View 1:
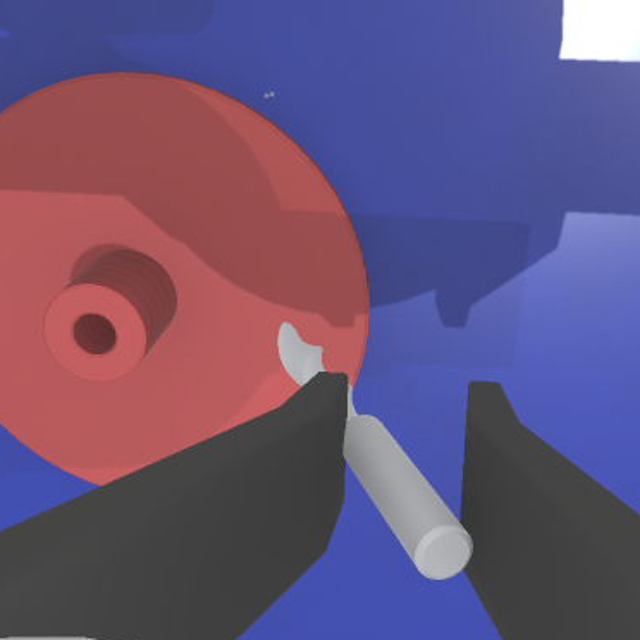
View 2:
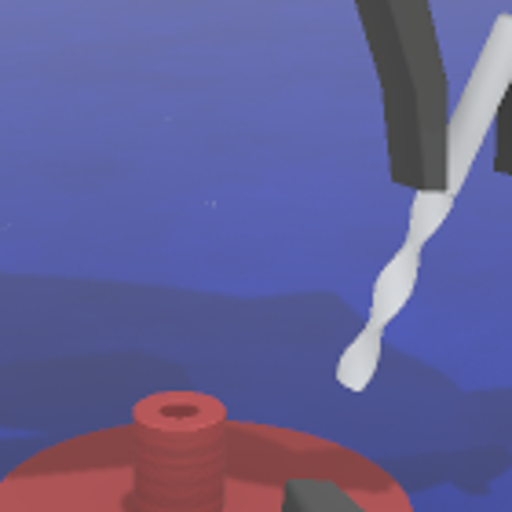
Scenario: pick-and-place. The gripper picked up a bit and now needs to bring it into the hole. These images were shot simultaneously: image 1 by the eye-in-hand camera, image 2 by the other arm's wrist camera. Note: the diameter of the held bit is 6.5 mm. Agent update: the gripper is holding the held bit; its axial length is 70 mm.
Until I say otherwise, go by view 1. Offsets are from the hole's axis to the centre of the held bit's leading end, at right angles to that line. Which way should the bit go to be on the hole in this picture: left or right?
left
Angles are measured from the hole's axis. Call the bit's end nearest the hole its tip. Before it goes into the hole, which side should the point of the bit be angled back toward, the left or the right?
It should be angled back toward the right.
